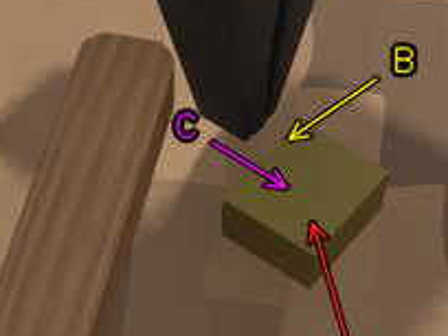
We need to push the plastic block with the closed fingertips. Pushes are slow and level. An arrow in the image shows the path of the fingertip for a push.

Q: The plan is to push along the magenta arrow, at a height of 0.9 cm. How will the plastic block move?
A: It slides along with almost no turn.
